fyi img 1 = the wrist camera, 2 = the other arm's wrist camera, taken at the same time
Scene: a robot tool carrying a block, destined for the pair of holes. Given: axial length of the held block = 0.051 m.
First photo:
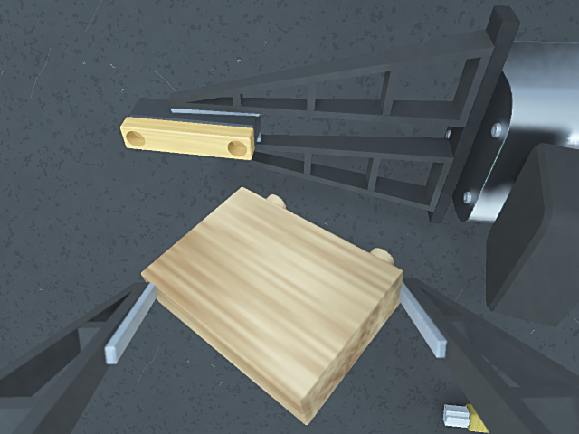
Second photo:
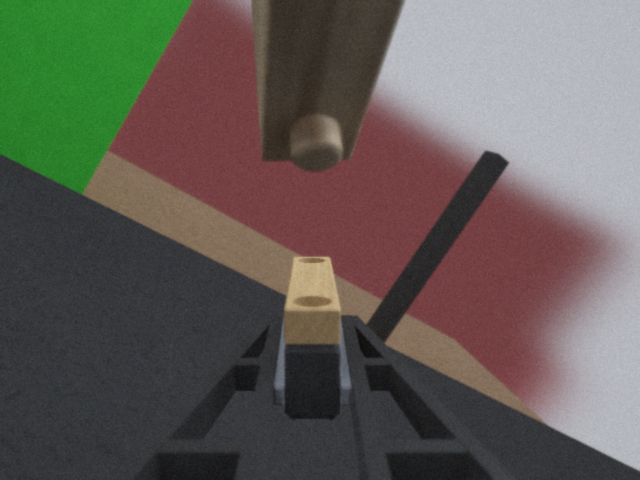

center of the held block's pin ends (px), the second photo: [342, 56]
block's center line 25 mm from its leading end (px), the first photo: [277, 278]
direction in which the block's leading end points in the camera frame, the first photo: [0.65, -0.62, 0.44]
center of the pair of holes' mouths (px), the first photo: [185, 143]

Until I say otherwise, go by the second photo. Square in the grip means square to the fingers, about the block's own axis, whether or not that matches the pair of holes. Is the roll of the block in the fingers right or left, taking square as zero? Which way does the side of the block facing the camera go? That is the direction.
right

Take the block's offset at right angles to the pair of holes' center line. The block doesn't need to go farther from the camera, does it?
Yes, it does.

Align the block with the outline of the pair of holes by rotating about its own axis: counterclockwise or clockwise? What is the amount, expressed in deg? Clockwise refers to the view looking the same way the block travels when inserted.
clockwise, 8°

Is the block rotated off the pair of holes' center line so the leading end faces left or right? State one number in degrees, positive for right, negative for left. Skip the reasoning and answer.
+6

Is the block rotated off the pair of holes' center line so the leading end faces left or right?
right
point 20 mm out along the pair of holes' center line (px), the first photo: [170, 176]
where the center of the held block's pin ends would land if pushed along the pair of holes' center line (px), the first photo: [335, 151]
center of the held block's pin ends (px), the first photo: [327, 227]
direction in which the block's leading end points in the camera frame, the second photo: [0.10, 0.92, -0.39]

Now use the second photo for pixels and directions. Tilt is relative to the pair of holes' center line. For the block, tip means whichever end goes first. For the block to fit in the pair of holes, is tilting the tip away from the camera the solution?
Yes

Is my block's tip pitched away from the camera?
No.
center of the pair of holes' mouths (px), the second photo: [311, 277]
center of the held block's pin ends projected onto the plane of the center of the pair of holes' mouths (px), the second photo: [339, 387]
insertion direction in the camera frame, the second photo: [0.00, 0.99, 0.16]

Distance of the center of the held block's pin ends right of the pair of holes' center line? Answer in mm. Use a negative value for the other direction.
+4.6

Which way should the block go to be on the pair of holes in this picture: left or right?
left
